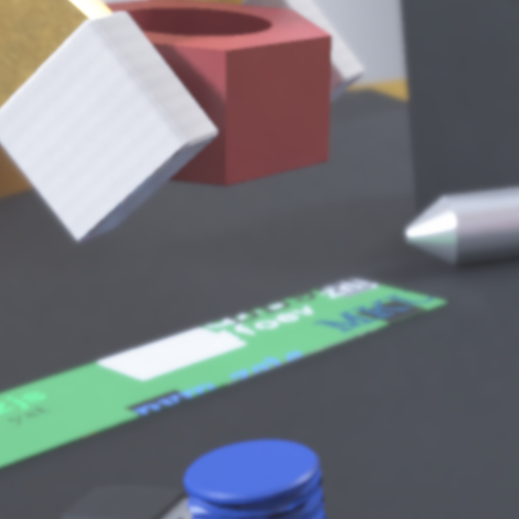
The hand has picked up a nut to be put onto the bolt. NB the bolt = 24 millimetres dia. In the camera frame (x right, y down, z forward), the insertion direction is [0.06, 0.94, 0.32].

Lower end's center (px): (194, 147)
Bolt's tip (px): (251, 465)
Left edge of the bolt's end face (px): (187, 475)
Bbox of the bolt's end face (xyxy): [188, 440, 314, 493]
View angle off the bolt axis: 66 deg
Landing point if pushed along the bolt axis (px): (234, 457)
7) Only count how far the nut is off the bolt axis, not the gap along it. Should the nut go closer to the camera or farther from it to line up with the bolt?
Closer
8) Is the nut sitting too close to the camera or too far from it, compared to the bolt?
Too far
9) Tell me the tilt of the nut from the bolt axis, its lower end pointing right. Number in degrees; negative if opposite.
-7
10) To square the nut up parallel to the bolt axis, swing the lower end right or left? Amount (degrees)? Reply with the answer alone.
Right, 7 deg
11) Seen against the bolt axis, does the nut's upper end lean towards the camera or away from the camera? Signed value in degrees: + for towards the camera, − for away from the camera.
5
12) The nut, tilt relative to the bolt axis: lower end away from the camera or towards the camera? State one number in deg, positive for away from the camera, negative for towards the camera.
5
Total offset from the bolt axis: 5.5 mm
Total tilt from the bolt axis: 8 deg
